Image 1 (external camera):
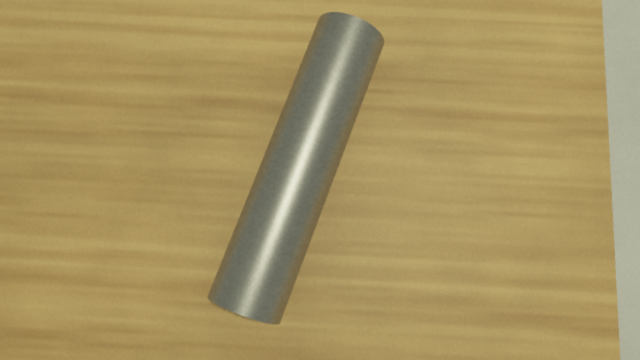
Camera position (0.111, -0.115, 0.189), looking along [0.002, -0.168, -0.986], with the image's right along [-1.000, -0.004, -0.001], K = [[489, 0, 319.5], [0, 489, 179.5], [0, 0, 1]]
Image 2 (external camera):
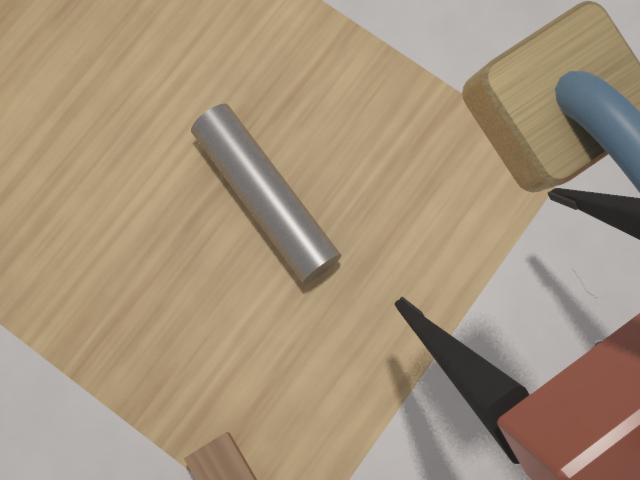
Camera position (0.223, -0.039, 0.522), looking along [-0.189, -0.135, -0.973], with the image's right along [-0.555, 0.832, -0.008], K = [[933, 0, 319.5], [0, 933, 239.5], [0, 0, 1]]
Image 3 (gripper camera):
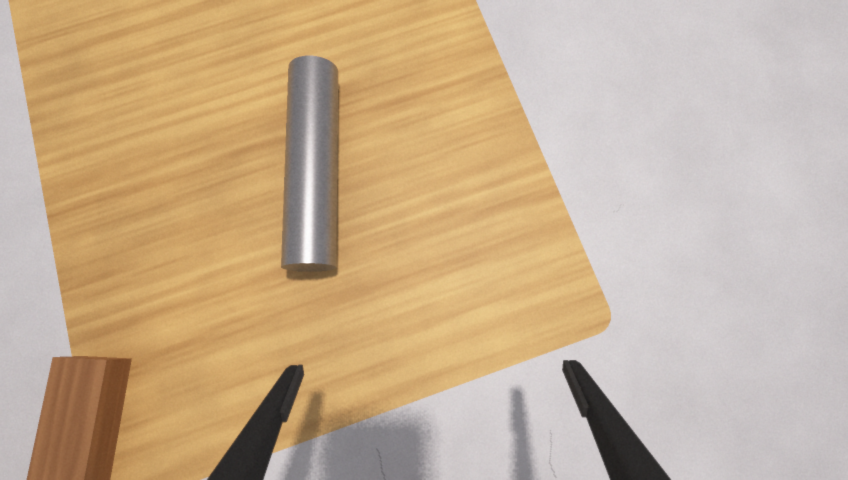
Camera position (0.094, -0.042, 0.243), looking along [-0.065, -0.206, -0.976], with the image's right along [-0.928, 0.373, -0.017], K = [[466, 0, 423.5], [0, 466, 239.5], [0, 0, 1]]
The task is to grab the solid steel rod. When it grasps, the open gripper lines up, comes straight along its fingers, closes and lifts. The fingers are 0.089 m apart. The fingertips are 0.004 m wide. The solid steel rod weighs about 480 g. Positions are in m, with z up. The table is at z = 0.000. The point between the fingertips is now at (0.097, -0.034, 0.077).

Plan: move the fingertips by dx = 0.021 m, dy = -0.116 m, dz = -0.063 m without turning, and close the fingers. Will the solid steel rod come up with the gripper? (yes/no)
yes
